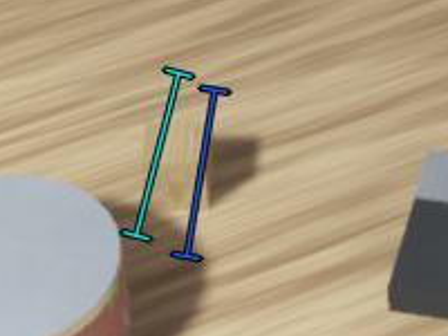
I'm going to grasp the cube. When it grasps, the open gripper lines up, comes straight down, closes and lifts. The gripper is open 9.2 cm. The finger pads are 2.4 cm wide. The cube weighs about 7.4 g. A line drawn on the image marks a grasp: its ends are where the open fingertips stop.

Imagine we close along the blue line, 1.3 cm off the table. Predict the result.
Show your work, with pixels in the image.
Open fingertips: (186, 256) and (214, 90)
Way in: clear.
The fingers overlap it by 1.0 cm from their tips.
Width at the pads: 2.2 cm
Once gripped, the pads press on it head-on.
Weight: about 7.4 g
Center of mass: (176, 165), 0.7 cm horizontally from the middle of where it's gripped
The pads can hold that.
Answer: It's held firmly, and lifts cleanly.
